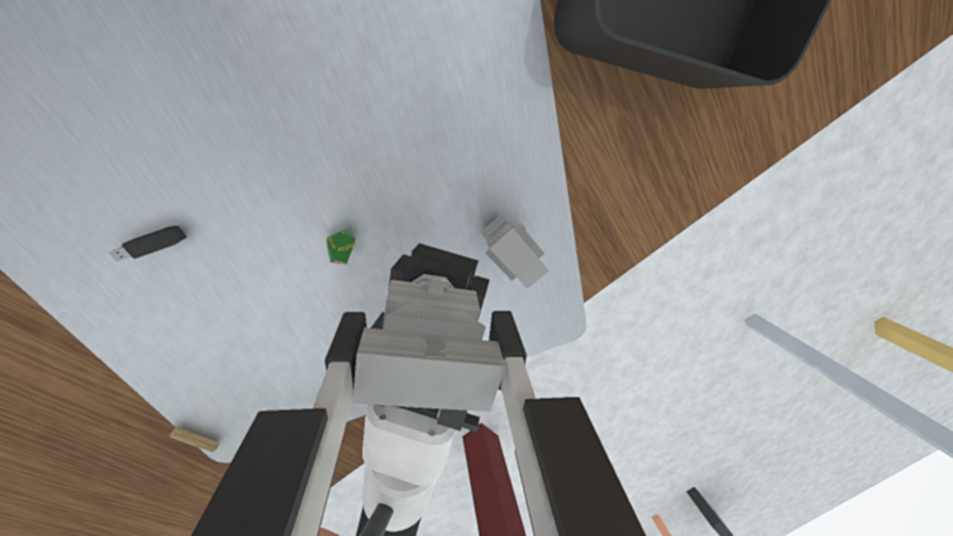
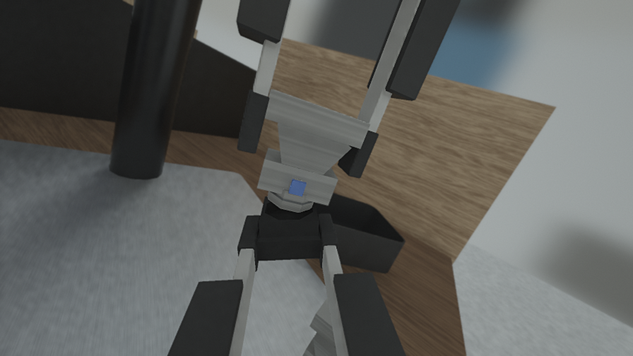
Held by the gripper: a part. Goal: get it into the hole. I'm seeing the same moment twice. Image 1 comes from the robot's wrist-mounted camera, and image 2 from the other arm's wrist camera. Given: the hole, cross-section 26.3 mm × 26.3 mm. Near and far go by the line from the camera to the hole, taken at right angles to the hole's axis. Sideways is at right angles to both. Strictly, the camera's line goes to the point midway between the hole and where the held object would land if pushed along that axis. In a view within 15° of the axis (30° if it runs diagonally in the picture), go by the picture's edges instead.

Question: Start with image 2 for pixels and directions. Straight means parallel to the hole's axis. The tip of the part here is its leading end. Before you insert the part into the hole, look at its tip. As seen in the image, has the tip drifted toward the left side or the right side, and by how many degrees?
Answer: The left side, 16.2 degrees
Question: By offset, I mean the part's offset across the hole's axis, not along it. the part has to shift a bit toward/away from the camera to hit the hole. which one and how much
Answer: toward, 2.2 mm
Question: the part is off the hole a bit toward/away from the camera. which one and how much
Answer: away, 2.2 mm
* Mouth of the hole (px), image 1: (431, 297)
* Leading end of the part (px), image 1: (430, 297)
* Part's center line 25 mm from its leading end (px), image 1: (430, 330)
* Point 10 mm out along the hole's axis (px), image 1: (425, 307)
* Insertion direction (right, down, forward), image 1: [0.16, -0.40, 0.91]
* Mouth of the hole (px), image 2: (289, 207)
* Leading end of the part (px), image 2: (289, 200)
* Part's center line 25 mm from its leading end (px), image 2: (302, 160)
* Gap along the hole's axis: 3.6 mm
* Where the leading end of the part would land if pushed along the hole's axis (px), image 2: (289, 205)
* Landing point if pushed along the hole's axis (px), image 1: (432, 293)
